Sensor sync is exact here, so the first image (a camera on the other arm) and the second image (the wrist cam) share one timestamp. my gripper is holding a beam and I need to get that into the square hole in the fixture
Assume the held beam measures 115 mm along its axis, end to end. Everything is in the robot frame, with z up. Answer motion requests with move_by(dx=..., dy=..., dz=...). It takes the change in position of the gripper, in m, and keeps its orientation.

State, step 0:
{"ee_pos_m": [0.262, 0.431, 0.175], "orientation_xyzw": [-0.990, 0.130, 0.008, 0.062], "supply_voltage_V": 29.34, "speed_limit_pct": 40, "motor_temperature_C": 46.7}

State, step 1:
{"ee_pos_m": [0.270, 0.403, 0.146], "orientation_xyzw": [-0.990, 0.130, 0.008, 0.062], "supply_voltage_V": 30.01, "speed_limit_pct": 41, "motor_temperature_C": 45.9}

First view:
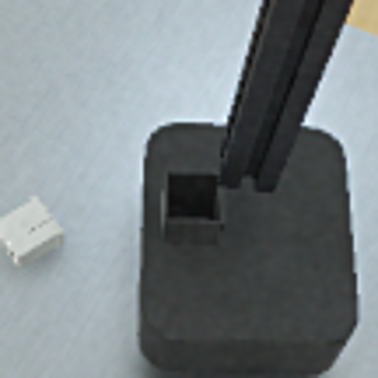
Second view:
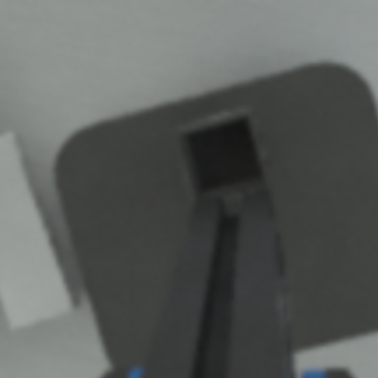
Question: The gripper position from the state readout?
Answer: [0.270, 0.403, 0.146]
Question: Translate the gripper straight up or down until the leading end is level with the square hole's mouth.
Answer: move_by(dx=0.000, dy=0.000, dz=-0.016)
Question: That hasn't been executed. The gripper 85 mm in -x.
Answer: move_by(dx=-0.085, dy=0.000, dz=0.000)
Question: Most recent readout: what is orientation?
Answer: [-0.990, 0.130, 0.008, 0.062]
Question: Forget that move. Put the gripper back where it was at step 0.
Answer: move_by(dx=-0.008, dy=0.028, dz=0.029)
